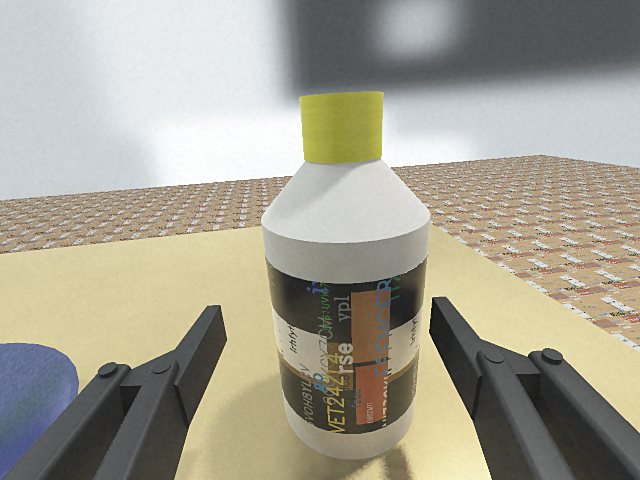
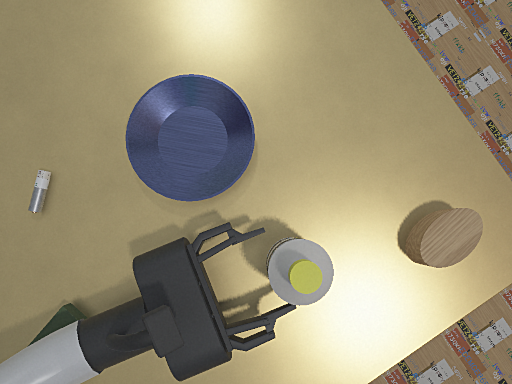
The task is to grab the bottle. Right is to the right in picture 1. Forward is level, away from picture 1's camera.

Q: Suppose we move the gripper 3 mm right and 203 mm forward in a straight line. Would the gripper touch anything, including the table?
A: Yes
